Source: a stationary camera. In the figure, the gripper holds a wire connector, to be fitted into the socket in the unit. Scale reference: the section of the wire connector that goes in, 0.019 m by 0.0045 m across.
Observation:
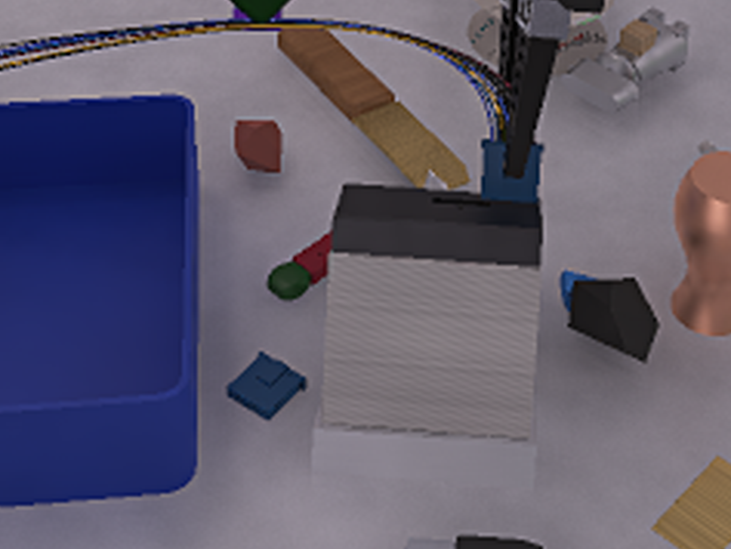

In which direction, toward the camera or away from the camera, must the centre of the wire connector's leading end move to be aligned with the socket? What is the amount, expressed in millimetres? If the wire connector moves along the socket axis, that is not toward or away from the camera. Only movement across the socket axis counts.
Hard to tell from this view: somewhere between 6 mm toward and 7 mm away. A closer look or another angle would help.
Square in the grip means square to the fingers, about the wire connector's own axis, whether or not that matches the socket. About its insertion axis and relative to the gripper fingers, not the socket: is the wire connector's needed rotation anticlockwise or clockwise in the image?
anticlockwise
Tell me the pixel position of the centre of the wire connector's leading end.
(509, 199)
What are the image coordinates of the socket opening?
(461, 202)
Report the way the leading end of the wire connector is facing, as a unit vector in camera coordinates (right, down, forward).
[-0.06, 0.99, 0.15]
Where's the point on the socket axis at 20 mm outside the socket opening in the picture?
(465, 144)
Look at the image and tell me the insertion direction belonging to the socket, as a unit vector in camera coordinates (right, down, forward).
[-0.06, 0.98, 0.18]
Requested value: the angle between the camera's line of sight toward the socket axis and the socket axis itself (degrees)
69
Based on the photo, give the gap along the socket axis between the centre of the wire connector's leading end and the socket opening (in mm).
1
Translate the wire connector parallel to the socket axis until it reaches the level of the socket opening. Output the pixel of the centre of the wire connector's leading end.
(508, 201)
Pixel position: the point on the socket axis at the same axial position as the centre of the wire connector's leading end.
(461, 199)
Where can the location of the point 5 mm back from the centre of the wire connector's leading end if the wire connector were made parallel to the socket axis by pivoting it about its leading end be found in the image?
(510, 184)
